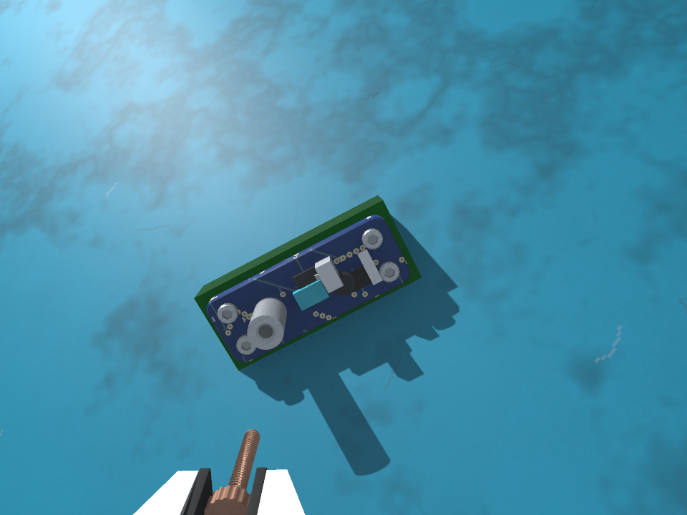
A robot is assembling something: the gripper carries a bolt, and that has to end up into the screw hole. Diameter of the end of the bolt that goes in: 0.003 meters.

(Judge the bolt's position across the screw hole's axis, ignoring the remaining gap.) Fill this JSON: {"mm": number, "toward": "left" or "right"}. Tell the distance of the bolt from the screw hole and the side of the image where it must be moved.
{"mm": 2.3, "toward": "left"}
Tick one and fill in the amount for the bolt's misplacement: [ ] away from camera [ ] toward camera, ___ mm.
Away from camera, 6.5 mm
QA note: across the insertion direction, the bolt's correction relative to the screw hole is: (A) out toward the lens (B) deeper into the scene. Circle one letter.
A
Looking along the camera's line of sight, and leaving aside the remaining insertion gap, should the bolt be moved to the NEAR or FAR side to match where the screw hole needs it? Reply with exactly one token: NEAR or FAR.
NEAR
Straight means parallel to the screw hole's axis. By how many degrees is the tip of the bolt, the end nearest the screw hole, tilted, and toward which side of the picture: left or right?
2.4° to the right
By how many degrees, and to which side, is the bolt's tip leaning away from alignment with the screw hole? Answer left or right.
2.4 degrees, right
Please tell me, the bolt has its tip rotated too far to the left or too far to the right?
Too far to the right.
